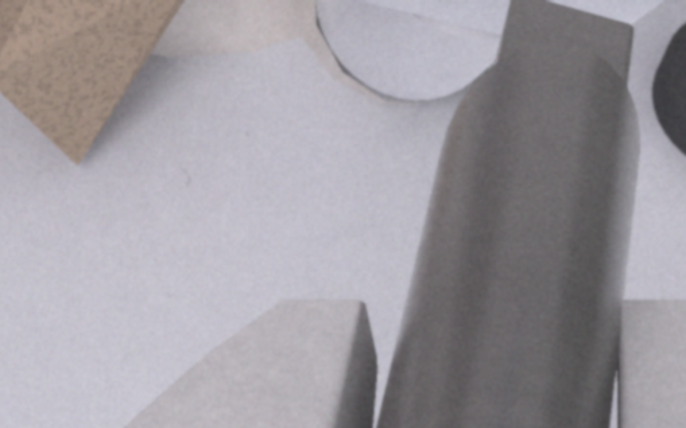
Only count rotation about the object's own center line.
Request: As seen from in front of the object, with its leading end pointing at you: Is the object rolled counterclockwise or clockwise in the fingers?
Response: Counterclockwise
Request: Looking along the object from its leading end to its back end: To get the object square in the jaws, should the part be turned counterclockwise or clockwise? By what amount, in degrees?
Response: Clockwise, 15 deg
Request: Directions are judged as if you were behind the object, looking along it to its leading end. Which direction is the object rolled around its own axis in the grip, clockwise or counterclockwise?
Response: Clockwise
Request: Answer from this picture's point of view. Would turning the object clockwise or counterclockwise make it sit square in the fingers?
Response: Counterclockwise
